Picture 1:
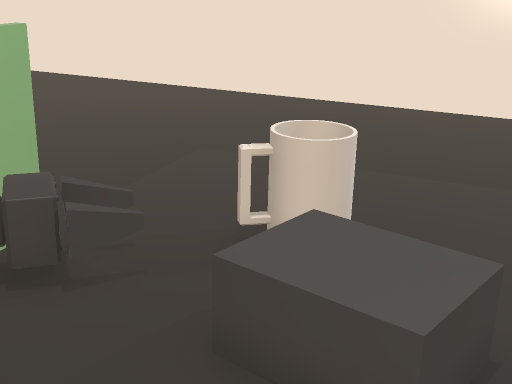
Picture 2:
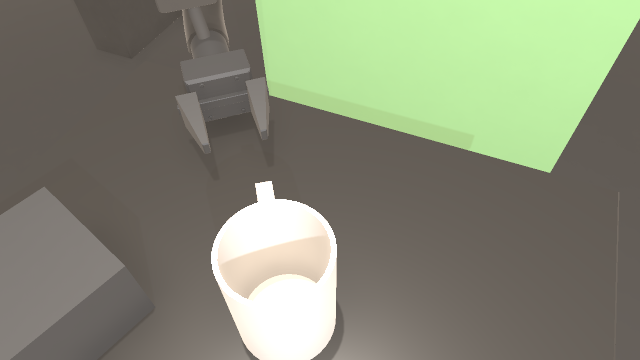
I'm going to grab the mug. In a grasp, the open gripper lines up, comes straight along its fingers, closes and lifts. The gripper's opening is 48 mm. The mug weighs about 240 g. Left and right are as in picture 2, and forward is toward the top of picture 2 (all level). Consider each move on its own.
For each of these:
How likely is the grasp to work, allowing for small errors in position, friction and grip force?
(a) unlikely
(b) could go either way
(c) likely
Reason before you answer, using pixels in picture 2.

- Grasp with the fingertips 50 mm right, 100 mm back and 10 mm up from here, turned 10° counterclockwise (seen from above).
Open fingertips: (255, 239) and (312, 214)
Their height above the table: 55 mm
Way in: clear.
The fingers overlap it by 22 mm from their tips.
Width at the pads: 14 mm
Once gripped, the pads press on it head-on.
Weight: about 240 g
Center of mass: (281, 283)
The pads can hold that.
Answer: c

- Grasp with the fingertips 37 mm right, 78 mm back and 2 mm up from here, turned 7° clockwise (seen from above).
Open fingertips: (240, 215) and (300, 205)
Their height above the table: 47 mm
Way in: clear.
Between the pads: nothing. They close 5 mm short of it.
Answer: a
